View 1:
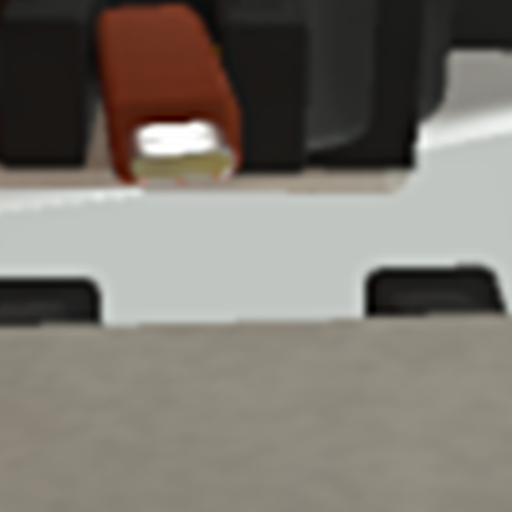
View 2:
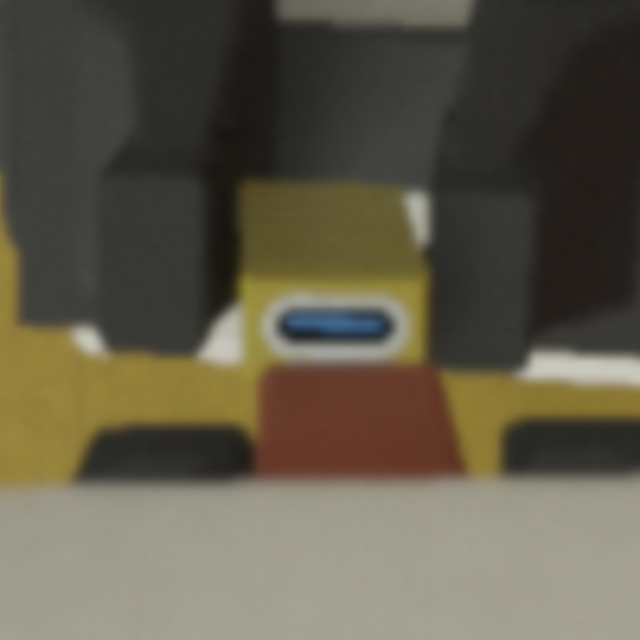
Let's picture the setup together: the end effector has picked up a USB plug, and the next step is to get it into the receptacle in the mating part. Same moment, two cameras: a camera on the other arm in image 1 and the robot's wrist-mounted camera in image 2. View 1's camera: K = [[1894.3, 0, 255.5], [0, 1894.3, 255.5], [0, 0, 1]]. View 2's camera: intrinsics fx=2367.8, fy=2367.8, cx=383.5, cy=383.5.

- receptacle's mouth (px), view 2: (335, 326)
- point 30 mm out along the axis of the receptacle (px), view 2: (359, 478)
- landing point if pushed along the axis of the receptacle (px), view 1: (219, 293)
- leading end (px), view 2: (343, 377)
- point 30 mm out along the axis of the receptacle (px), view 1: (171, 237)
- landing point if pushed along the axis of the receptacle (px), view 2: (322, 244)
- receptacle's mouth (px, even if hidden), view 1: (207, 382)
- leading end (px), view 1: (181, 165)
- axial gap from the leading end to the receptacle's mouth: 29.2 mm
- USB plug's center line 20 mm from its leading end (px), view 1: (164, 101)

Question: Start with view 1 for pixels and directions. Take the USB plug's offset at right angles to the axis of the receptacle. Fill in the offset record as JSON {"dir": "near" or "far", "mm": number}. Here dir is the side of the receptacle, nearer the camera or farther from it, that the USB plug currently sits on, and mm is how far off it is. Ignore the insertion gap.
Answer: {"dir": "near", "mm": 5.8}

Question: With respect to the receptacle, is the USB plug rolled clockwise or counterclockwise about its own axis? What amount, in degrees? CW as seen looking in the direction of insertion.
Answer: 0°
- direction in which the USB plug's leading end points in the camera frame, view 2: [-0.06, -0.32, 0.94]

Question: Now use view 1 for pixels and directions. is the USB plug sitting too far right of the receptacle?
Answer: yes

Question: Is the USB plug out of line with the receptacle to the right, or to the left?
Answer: right

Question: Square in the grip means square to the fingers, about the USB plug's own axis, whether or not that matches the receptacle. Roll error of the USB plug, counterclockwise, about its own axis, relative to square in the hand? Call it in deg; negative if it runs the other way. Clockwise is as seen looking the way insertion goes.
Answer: -4

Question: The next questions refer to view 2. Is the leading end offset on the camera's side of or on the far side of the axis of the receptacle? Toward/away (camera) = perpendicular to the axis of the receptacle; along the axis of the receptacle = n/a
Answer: camera's side

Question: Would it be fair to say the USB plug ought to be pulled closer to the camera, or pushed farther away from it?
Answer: pushed

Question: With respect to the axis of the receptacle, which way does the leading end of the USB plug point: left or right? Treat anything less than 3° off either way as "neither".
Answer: neither
